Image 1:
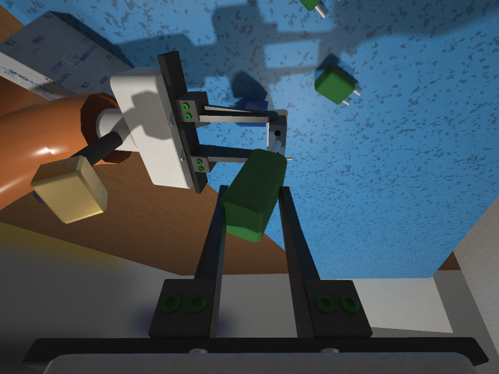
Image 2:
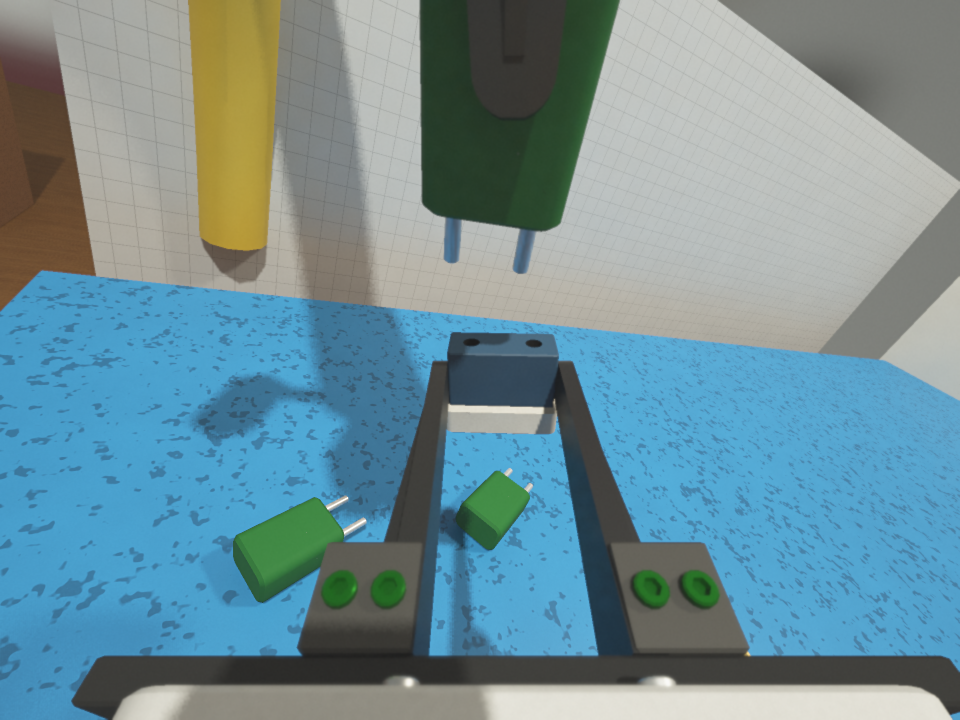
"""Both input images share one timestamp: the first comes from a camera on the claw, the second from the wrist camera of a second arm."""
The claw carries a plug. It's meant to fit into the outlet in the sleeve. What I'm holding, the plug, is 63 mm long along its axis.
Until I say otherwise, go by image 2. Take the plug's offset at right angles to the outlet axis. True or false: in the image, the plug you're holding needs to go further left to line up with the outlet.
False
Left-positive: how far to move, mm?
-5.4 mm
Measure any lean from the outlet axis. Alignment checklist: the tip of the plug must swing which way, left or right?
right
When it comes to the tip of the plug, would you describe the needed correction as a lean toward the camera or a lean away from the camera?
Toward
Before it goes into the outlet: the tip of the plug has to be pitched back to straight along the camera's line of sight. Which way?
Toward the lens
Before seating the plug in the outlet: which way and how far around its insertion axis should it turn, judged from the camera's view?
counterclockwise 4.1°
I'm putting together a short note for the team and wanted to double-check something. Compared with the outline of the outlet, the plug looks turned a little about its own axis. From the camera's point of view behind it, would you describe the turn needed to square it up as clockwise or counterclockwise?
Counterclockwise
